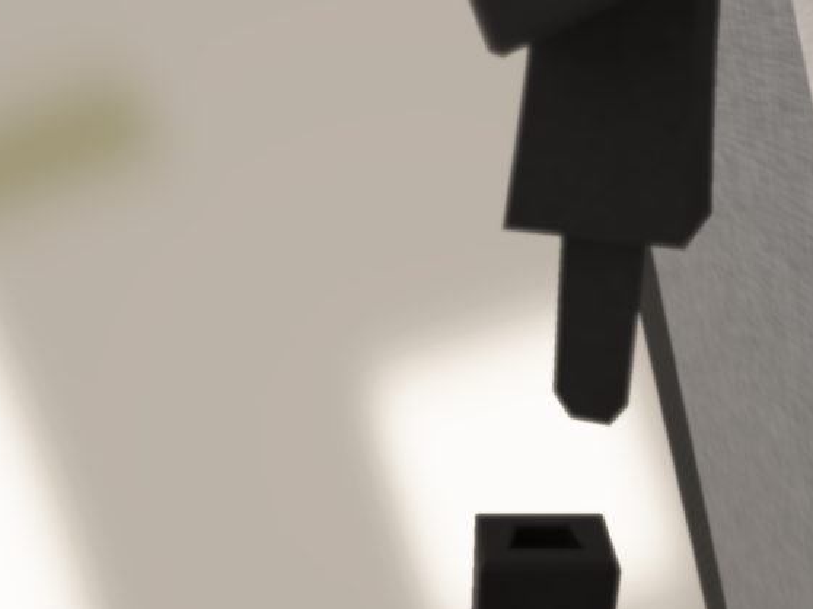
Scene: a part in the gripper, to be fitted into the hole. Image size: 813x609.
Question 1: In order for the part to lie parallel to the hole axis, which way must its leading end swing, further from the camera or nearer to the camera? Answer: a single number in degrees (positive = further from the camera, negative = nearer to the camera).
0
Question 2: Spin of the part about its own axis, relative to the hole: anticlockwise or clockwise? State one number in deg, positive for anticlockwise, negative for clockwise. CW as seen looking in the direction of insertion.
-26
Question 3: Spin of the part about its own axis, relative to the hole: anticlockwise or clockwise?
Clockwise
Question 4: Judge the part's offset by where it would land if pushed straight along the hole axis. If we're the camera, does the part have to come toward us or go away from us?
away from us
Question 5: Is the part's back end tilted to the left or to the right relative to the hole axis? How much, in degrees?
Left, 1°
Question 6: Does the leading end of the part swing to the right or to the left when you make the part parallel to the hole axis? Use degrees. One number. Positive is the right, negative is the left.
-1
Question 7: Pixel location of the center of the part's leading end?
(592, 418)
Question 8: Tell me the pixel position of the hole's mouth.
(544, 536)
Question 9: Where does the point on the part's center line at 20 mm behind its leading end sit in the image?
(619, 104)
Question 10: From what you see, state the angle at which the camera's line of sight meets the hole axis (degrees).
55°
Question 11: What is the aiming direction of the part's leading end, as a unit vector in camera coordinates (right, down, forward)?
[0.02, 0.88, 0.48]
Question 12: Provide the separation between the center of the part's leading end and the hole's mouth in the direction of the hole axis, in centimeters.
1.14 cm
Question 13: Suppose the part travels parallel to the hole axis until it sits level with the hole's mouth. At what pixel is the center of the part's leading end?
(577, 555)
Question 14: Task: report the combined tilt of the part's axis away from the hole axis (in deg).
1°
